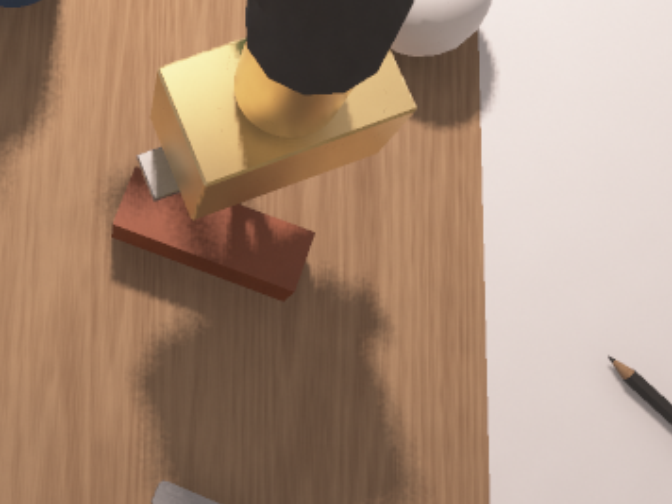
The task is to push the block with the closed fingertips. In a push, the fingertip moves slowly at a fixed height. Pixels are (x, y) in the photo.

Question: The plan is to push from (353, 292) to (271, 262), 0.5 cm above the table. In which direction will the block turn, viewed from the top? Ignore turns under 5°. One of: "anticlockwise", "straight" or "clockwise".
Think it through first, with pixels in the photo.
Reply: In the photo, it goes mostly left.
The center of mass is at (210, 234). Projected to the push's height, it's at (208, 239).
The push's line passes through the center of mass.
Pushing left, through the center of mass, slides it with almost no turn.
Answer: straight
